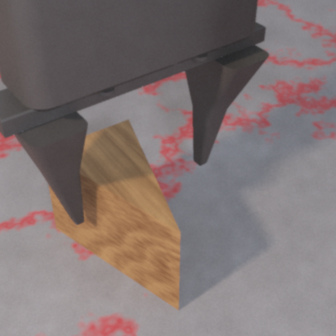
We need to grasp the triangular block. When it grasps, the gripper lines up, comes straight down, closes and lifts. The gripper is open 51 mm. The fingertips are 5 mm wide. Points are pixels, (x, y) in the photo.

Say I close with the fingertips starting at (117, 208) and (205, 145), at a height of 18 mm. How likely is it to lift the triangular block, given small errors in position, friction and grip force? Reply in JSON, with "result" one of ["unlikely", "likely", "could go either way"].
{"result": "unlikely"}
